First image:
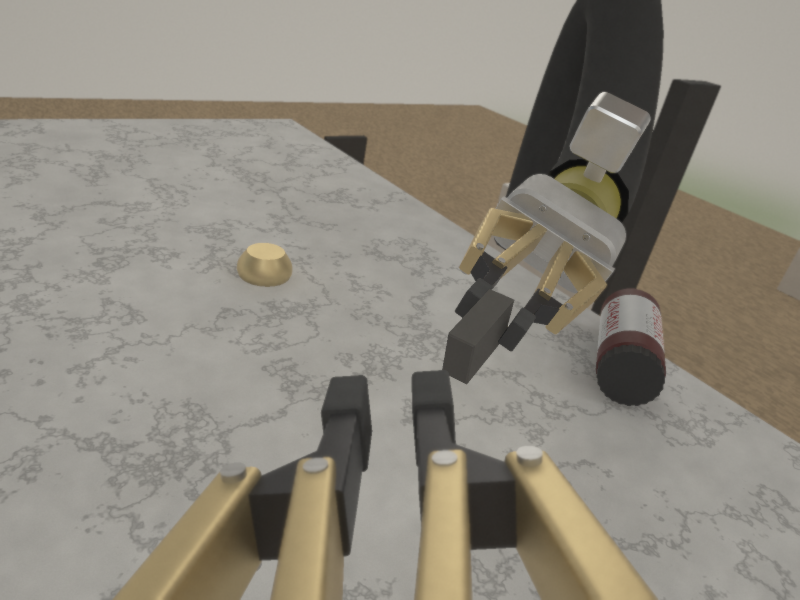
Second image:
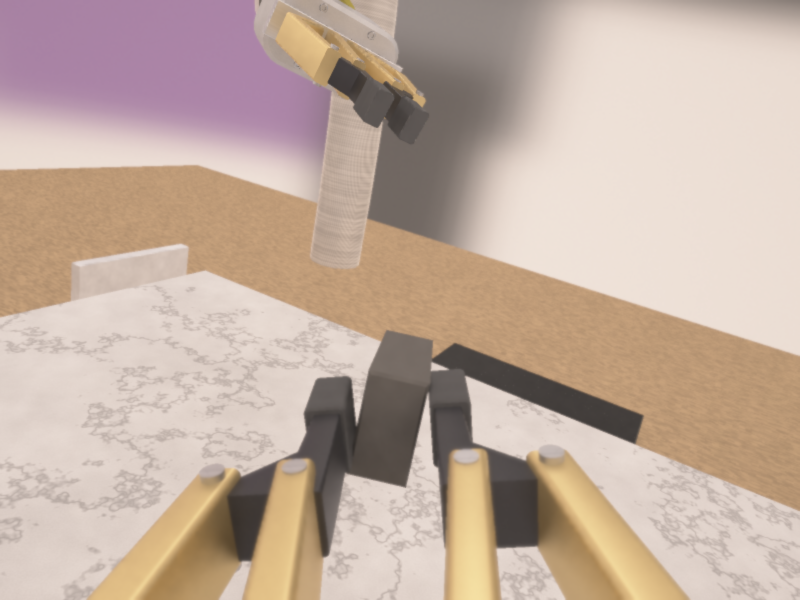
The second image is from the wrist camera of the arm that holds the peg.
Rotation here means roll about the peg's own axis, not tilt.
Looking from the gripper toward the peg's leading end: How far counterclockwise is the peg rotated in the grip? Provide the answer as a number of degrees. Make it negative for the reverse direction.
-16
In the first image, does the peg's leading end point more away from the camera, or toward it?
toward
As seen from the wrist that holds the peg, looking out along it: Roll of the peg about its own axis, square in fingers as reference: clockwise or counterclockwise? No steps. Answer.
clockwise
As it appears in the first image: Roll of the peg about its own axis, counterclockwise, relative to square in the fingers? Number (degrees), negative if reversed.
16
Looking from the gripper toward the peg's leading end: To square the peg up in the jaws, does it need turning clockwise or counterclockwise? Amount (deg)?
16 degrees counterclockwise
